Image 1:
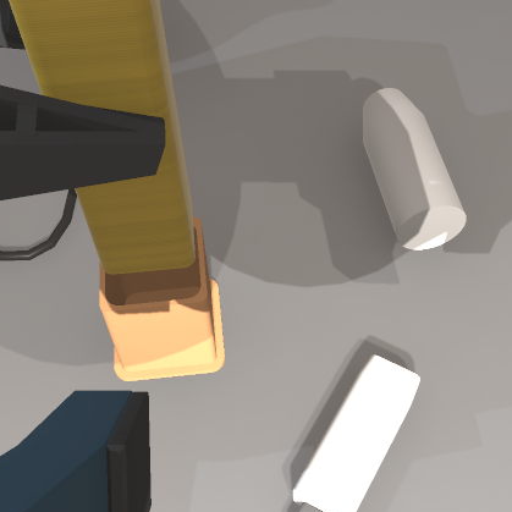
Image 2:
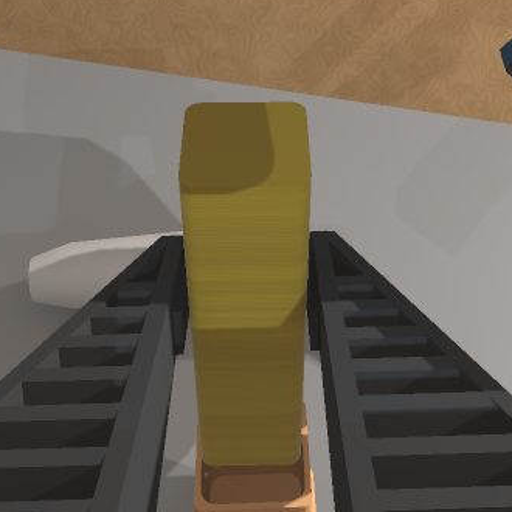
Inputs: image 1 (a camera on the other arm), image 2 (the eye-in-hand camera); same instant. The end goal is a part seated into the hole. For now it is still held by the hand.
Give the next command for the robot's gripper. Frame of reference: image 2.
Shift the part 0.7 mm closer to the camera. Then push it straight in.
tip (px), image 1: x=147, y=232
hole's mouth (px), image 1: x=151, y=262
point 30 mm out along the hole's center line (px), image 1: x=131, y=177
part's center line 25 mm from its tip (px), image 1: x=129, y=157
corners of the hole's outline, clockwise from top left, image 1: x=104, y=229, x=195, y=220, x=201, y=297, x=105, y=307
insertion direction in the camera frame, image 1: [0.03, 0.54, 0.84]
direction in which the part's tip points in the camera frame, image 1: [0.03, 0.52, 0.85]
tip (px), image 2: x=251, y=418
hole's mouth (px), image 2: x=252, y=452
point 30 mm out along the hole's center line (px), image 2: x=247, y=366
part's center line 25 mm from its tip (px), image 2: x=249, y=343
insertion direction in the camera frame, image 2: [0.01, 0.82, 0.57]
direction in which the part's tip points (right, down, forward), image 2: [-0.01, 0.82, 0.57]
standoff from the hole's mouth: 11.4 mm
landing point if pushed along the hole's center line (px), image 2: x=252, y=449
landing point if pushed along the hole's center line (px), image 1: x=155, y=262
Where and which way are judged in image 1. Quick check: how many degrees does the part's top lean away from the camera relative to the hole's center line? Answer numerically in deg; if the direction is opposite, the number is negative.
-1.1
